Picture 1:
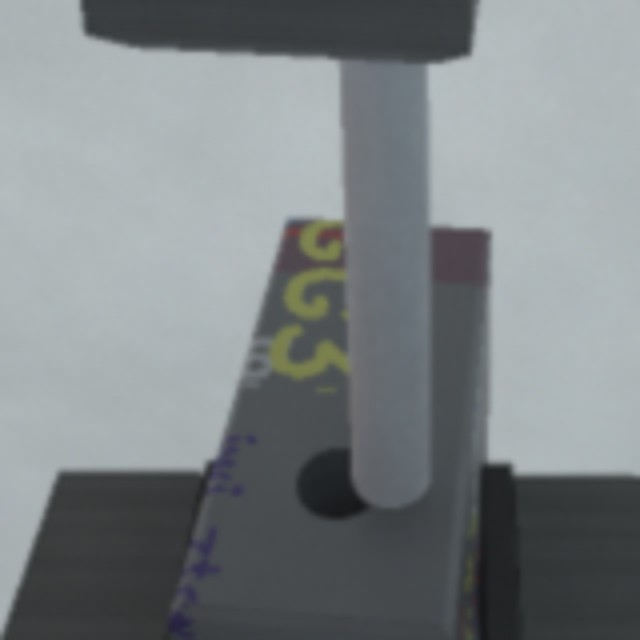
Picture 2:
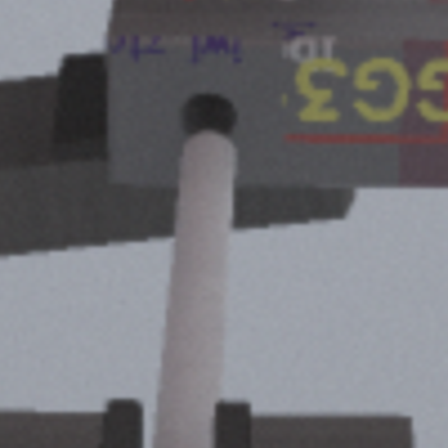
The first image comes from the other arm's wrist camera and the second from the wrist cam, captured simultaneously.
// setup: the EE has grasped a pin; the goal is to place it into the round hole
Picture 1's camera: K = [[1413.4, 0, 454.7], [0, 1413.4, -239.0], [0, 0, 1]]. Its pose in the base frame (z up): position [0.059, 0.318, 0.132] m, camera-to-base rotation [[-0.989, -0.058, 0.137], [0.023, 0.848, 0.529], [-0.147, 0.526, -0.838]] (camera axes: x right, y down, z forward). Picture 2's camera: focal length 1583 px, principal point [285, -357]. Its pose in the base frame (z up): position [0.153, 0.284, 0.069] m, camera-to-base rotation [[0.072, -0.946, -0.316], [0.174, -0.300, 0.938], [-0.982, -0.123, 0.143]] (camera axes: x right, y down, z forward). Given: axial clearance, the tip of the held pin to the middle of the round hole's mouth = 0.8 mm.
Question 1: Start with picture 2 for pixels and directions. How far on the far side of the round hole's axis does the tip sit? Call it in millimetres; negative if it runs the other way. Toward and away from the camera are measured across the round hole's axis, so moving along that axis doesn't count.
3
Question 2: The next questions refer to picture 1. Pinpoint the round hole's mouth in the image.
[338, 482]
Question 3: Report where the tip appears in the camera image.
[391, 474]
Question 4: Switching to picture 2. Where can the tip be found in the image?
[209, 154]
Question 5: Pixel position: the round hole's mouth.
[208, 117]
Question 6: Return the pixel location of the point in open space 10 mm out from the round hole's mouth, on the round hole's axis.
[201, 196]
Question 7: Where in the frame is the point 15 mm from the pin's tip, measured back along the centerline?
[198, 281]
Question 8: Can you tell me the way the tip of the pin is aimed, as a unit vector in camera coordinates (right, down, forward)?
[0.00, -0.32, 0.95]
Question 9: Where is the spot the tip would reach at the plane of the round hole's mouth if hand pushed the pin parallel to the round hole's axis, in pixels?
[209, 148]
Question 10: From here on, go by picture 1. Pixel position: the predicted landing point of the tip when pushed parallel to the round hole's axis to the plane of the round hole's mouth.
[392, 484]
